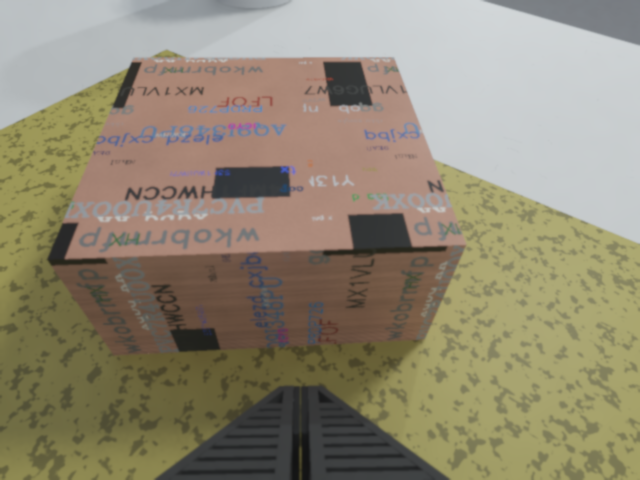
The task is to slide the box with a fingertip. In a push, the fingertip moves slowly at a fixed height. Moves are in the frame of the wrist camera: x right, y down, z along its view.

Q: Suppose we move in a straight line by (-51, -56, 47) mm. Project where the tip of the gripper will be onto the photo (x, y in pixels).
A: (188, 236)

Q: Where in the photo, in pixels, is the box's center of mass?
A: (269, 189)

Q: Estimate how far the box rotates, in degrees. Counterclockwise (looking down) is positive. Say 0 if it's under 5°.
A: -28

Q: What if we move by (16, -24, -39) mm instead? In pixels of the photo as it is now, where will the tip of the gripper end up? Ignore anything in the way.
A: (360, 369)
